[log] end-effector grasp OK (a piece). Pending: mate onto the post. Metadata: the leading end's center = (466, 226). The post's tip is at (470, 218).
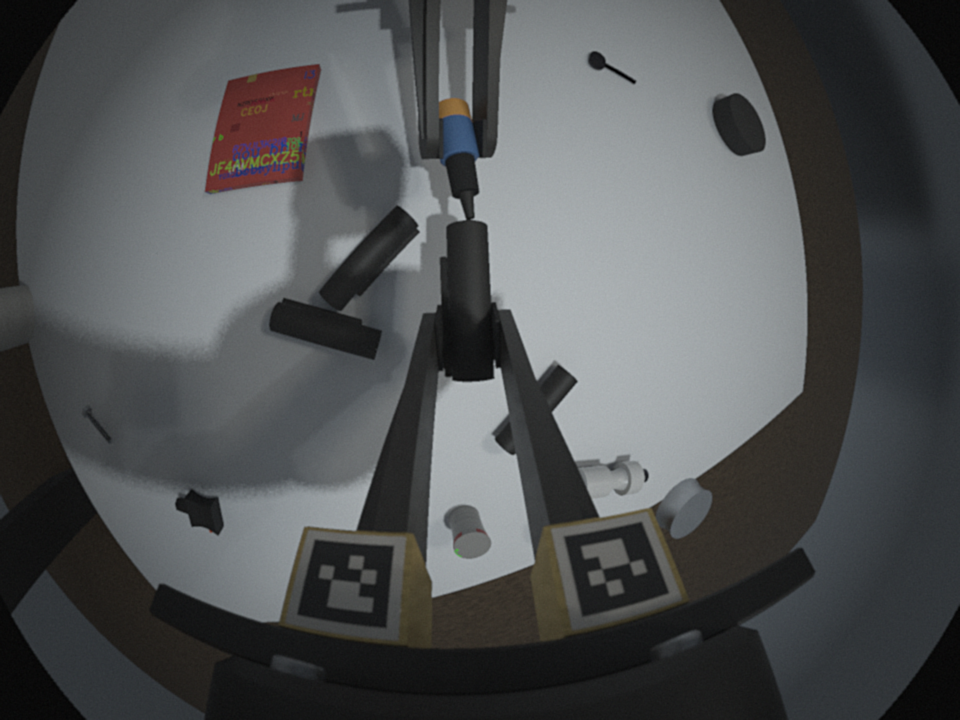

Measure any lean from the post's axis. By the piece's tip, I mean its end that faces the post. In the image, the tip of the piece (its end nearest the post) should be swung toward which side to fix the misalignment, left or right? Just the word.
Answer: left

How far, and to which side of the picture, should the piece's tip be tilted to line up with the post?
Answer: 7° to the left

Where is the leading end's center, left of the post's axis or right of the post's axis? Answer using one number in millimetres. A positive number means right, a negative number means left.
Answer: -2

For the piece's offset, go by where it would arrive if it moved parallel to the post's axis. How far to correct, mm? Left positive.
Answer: -2 mm
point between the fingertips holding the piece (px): (467, 325)
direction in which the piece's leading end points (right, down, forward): [-0.04, -1.00, -0.07]
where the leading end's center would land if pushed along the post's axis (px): (465, 219)
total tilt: 7°
